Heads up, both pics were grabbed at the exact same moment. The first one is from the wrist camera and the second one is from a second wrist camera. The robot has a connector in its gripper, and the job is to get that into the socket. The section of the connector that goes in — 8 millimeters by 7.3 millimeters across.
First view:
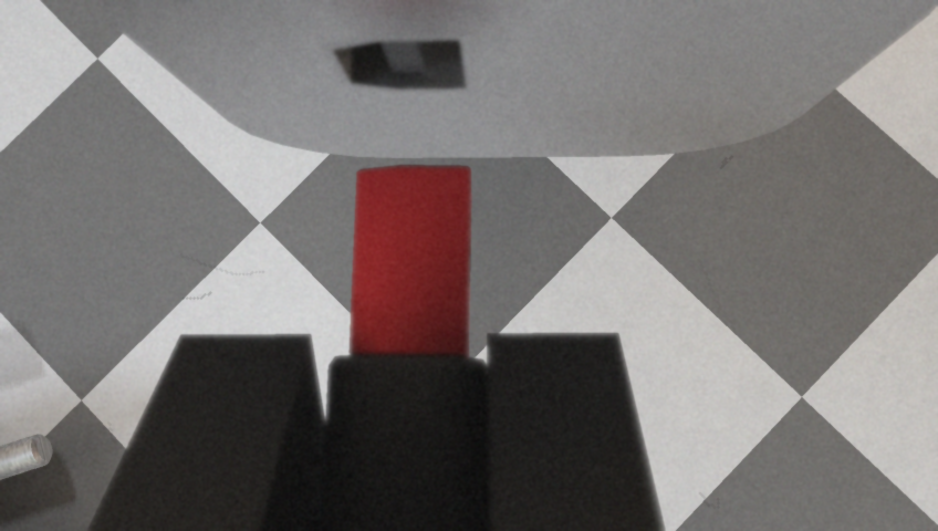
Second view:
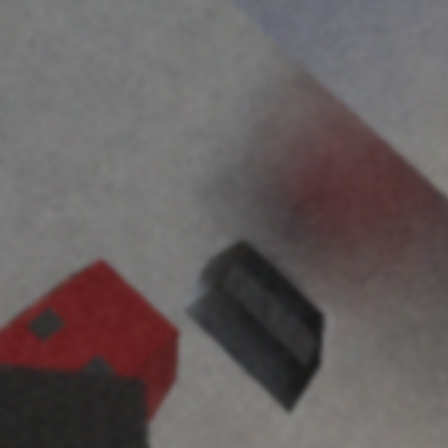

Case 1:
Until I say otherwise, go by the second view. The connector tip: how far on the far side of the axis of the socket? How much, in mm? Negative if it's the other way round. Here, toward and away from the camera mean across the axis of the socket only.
2
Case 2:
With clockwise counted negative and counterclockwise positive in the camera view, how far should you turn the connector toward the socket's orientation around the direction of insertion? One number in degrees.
+2°
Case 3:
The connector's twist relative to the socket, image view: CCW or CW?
CW
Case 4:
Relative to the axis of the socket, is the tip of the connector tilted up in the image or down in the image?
up
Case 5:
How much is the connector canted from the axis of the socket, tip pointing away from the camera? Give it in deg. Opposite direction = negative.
2
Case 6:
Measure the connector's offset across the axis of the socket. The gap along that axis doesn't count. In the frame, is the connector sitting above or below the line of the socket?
Above
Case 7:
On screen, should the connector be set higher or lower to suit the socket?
lower
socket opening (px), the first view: (402, 66)
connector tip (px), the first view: (417, 181)
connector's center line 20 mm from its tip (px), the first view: (408, 487)
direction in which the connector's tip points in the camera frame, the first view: [0.02, -0.99, 0.16]
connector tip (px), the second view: (121, 332)
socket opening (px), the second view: (259, 320)
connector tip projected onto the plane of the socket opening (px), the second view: (203, 275)
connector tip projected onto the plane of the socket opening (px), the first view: (418, 87)
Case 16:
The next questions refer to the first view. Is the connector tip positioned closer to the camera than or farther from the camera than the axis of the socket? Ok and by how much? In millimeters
farther, 4 mm
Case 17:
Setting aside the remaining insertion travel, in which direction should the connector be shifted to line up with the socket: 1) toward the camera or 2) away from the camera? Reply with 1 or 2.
1
